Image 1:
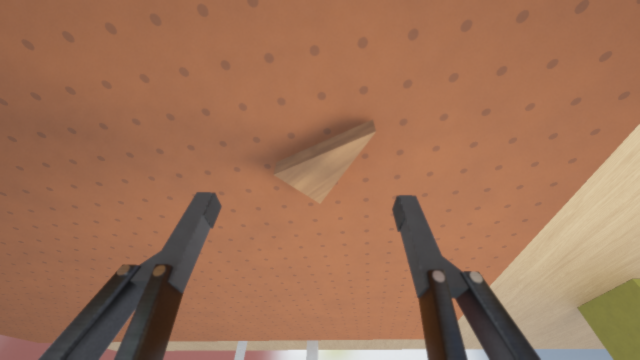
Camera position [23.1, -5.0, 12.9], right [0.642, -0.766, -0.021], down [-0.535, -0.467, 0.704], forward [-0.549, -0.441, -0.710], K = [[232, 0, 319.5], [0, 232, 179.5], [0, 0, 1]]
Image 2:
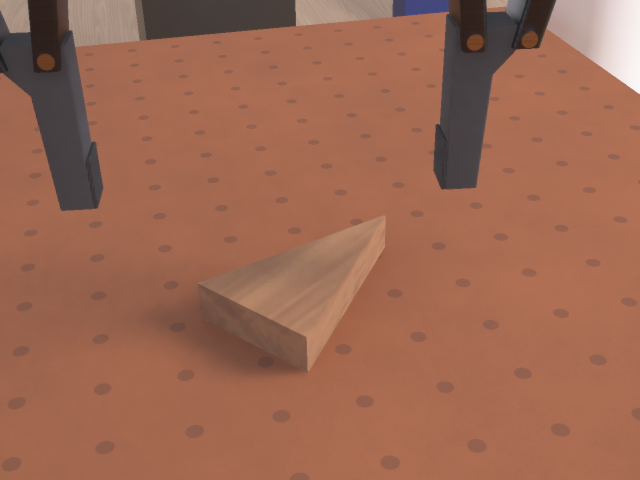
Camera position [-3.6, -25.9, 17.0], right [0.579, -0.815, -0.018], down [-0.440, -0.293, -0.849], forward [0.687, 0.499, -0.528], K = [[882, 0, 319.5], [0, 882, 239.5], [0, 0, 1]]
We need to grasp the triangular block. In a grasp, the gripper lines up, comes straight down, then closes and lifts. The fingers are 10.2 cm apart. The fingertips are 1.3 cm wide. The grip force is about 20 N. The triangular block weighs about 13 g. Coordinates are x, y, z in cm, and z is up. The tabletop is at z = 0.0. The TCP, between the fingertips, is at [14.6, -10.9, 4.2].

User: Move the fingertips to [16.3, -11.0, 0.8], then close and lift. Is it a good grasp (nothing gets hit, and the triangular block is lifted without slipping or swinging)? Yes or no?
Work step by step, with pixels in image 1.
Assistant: Open fingertips: [248, 147] and [405, 149]
Their height above the table: 0.8 cm
Way in: clear.
The fingers overlap it by 0.6 cm from their tips.
Width at the pads: 2.7 cm
Once gripped, the pads press on it about 20° from head-on.
Weight: about 13 g
Center of mass: [320, 167], 1.9 cm horizontally from the middle of where it's gripped
The pads can hold that.
Answer: Yes

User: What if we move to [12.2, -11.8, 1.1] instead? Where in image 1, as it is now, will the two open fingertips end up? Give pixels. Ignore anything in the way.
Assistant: [231, 188] and [366, 190]

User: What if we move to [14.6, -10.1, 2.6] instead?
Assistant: [214, 175] and [380, 177]

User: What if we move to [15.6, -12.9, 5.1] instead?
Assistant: [254, 218] and [434, 221]
